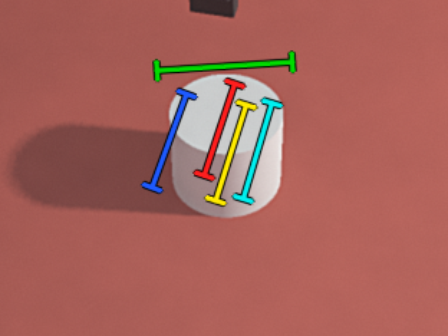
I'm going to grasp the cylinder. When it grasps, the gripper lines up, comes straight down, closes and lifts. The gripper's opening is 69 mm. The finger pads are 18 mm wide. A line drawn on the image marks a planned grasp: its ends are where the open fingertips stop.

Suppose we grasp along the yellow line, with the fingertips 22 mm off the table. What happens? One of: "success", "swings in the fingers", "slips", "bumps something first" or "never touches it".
success
